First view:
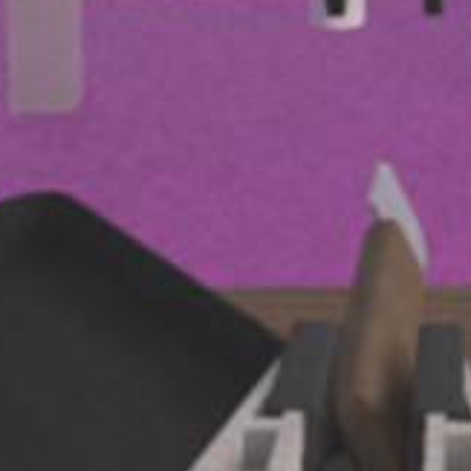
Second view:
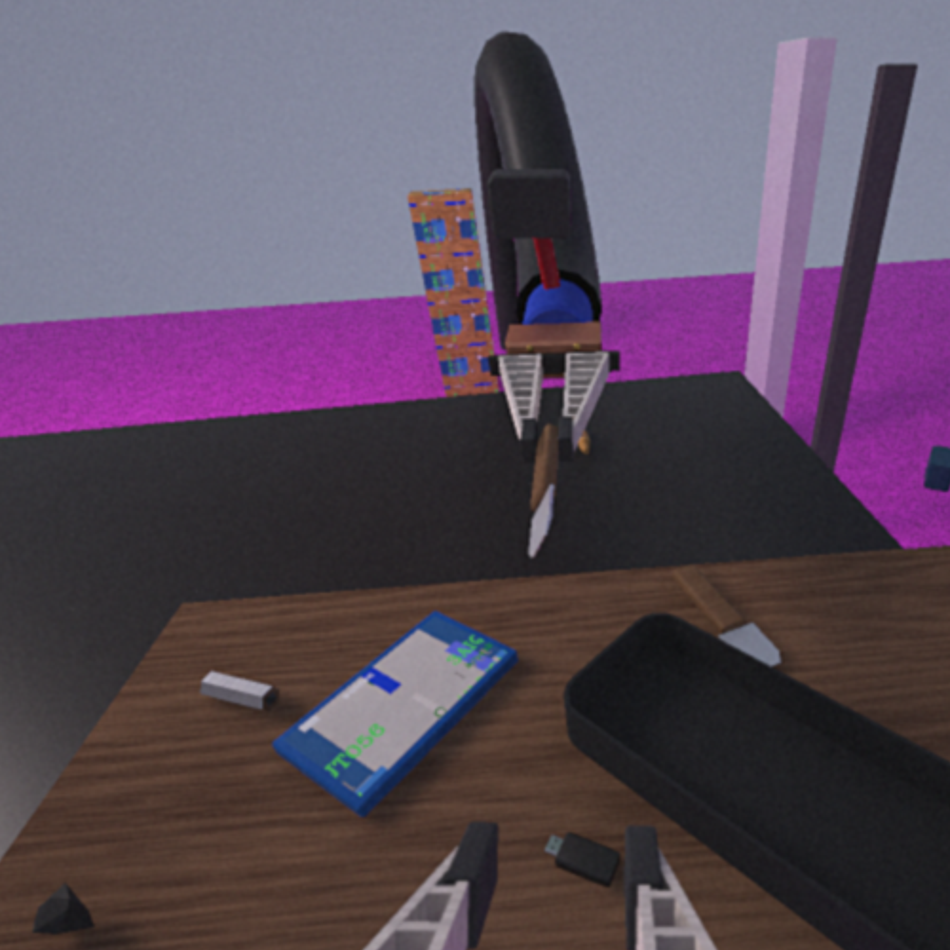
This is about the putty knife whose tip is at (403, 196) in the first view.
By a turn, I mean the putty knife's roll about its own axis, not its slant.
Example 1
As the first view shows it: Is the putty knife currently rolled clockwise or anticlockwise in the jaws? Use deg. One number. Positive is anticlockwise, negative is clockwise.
27

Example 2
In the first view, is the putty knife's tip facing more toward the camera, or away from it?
Away
